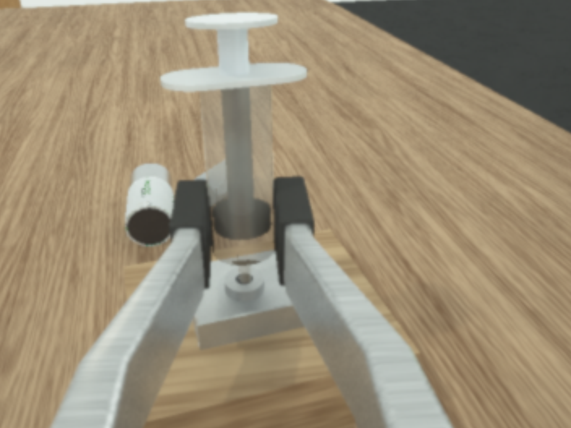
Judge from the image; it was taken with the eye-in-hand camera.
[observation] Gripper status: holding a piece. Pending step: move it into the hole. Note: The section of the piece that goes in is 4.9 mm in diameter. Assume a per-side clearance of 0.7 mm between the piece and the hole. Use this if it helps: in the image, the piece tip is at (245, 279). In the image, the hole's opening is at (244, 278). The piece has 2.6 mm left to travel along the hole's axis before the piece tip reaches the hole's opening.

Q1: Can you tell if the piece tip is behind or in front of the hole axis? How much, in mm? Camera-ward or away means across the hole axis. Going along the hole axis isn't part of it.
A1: 3.8 mm in front

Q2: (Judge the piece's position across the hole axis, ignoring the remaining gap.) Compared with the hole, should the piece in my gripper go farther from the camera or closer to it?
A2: It should go farther from the camera.

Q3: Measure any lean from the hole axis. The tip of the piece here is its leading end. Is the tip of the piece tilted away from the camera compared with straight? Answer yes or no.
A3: no

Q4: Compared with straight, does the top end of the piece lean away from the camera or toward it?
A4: away

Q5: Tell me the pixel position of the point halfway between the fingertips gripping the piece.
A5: (241, 209)

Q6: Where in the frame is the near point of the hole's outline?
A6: (244, 284)

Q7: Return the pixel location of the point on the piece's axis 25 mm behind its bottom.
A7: (242, 215)

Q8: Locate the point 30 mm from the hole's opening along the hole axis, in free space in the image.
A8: (241, 206)

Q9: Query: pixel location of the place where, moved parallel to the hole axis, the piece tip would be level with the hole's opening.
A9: (245, 285)

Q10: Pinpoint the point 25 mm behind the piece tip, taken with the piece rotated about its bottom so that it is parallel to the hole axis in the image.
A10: (243, 219)

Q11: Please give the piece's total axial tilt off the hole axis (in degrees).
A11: 5.8
